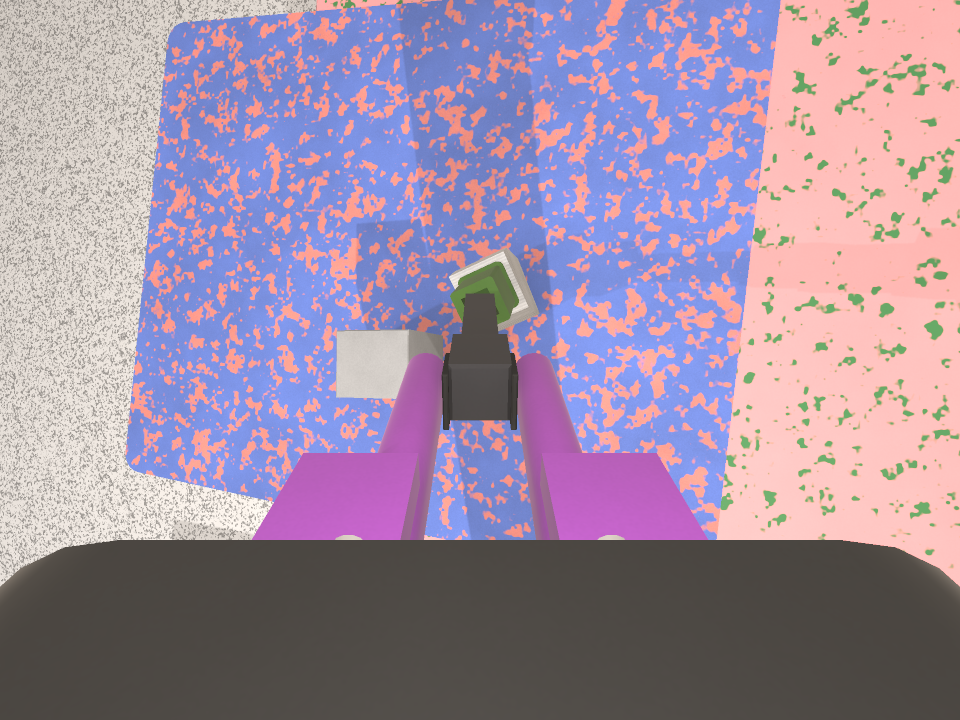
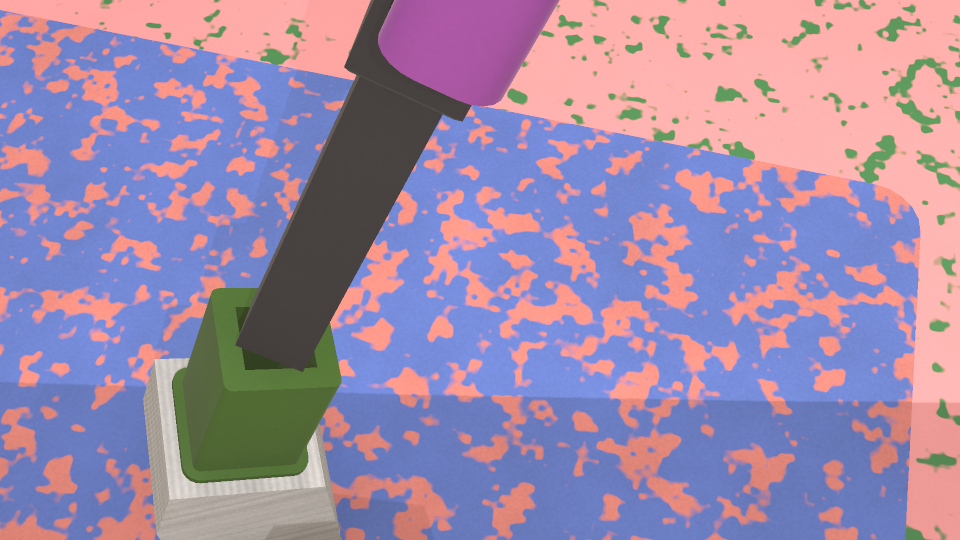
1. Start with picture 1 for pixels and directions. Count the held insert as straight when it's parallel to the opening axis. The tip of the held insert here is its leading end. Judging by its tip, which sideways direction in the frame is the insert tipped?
Left
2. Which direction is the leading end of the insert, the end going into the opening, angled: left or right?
left
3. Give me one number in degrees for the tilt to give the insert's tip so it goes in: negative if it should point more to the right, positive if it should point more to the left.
-7°
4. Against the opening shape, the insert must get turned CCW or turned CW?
CCW
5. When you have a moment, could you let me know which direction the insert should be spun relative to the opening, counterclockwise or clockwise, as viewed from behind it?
Counterclockwise
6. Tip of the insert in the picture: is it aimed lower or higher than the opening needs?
higher
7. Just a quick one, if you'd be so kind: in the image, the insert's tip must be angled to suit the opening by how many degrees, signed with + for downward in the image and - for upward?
+3°
